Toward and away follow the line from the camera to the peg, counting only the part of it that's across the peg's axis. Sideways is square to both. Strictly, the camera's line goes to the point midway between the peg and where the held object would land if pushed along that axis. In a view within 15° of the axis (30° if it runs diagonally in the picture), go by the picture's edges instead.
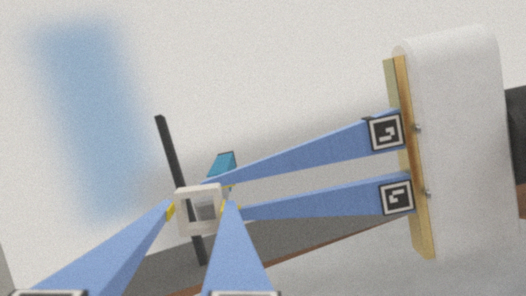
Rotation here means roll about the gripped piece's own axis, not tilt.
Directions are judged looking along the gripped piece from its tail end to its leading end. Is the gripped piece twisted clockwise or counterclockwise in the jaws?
Counterclockwise

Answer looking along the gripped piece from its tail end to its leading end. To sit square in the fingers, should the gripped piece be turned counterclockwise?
No
